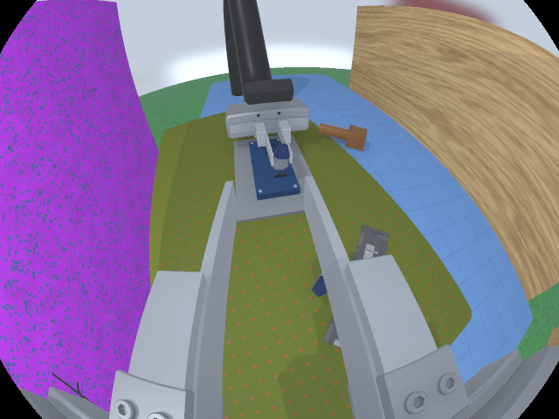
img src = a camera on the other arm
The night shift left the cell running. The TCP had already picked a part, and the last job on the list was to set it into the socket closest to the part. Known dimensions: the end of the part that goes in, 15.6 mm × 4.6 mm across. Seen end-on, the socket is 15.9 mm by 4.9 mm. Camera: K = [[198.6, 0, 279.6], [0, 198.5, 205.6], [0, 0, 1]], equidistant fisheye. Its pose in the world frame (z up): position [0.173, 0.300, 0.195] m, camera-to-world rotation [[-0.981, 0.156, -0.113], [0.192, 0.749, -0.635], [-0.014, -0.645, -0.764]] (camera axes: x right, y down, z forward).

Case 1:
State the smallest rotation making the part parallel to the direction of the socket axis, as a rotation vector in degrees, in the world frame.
[3, 9, 0]
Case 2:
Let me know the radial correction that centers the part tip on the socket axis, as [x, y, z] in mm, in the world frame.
[-2.0, 0.0, 0.0]
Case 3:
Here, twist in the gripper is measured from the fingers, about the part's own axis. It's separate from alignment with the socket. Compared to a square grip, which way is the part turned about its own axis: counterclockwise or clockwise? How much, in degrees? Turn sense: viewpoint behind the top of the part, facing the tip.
Unclear from this view: somewhere between 17 degrees clockwise and 14 degrees counterclockwise. A closer look or another angle would help.
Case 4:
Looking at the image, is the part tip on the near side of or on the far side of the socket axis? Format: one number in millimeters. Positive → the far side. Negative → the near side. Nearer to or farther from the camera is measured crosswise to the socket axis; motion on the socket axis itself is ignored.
-0.3
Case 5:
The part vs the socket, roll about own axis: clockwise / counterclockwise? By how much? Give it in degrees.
Can't tell exactly from this view: somewhere between 9 degrees clockwise and 23 degrees counterclockwise. I'd look again from closer, or from another side.
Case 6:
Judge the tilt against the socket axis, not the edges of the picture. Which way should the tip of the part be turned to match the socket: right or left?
Right
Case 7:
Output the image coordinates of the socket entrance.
(280, 175)
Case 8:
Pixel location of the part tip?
(279, 169)
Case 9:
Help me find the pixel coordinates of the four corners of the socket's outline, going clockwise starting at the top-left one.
(274, 175), (286, 173), (286, 176), (275, 177)
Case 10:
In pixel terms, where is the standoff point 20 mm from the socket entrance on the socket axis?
(280, 164)
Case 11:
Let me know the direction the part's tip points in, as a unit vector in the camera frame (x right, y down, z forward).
[-0.15, 0.62, 0.77]
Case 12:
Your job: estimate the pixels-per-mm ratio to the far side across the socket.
0.5
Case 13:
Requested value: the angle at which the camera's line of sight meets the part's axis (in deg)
50
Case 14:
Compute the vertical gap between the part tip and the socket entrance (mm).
11.9
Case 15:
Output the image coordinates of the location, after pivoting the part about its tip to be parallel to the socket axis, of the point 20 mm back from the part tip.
(278, 157)
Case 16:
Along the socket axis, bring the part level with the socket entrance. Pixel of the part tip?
(279, 175)
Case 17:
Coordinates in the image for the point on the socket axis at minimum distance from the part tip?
(280, 169)
